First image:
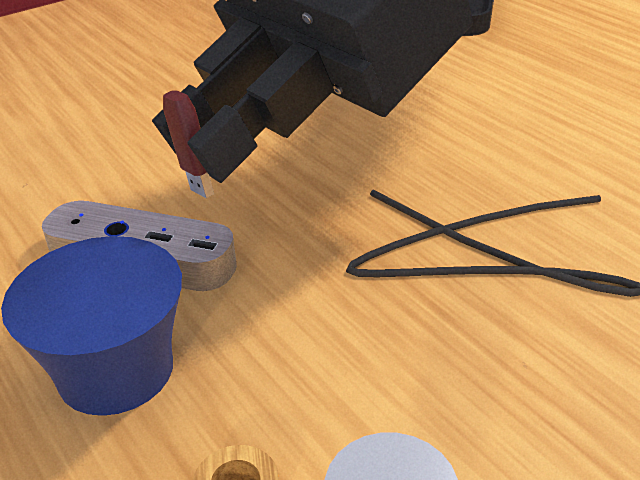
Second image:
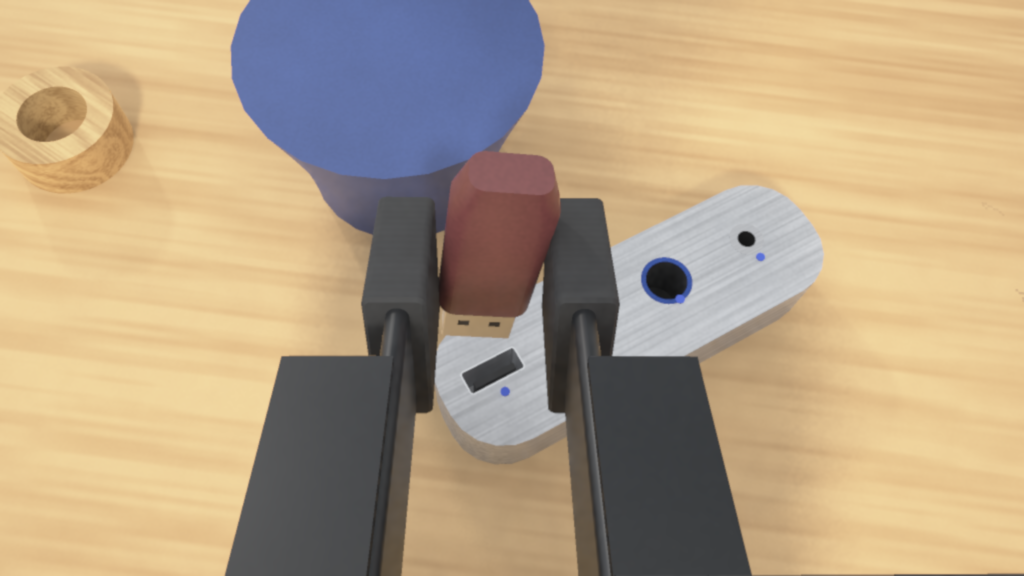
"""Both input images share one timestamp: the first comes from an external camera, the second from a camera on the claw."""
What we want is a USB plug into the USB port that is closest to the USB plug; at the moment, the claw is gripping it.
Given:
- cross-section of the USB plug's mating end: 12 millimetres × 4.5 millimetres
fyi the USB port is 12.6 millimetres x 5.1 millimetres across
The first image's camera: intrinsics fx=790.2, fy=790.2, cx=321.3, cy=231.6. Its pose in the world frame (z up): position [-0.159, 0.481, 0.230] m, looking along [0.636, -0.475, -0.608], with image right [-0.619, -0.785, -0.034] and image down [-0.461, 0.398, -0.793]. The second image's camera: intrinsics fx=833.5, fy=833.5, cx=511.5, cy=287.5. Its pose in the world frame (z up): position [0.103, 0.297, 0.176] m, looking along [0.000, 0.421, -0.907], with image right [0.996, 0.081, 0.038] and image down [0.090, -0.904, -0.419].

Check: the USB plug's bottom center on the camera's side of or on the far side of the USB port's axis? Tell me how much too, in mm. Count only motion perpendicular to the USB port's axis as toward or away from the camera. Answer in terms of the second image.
camera's side, 2 mm
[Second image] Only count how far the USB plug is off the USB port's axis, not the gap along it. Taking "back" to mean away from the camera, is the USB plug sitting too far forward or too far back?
too far forward
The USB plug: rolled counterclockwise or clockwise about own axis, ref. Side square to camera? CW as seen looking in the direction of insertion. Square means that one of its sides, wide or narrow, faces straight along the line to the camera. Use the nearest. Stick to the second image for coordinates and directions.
counterclockwise
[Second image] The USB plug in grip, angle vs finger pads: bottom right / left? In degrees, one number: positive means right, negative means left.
-7
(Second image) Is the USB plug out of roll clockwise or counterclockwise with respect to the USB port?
clockwise
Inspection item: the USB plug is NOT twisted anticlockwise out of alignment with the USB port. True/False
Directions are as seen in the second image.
True
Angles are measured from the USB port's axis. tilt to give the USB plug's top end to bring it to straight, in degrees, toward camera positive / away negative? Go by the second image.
+4°
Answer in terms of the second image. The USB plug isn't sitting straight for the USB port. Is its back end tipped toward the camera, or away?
Away
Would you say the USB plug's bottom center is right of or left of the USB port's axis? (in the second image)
left
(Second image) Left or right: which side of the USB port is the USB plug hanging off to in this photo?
left
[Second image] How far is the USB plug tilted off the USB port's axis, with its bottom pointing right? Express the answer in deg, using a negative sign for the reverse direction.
-6
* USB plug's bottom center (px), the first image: (202, 192)
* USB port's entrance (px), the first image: (202, 244)
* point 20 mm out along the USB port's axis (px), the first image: (196, 208)
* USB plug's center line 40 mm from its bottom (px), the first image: (179, 109)
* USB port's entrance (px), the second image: (492, 370)
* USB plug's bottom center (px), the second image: (475, 326)
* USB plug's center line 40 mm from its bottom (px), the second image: (505, 199)
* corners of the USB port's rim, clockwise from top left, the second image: (460, 374), (512, 347), (524, 367), (472, 394)
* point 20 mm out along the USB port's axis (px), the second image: (494, 335)
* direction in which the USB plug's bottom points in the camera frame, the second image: [-0.14, 0.47, 0.87]
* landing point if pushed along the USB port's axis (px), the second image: (475, 379)
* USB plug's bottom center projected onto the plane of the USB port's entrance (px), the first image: (210, 246)
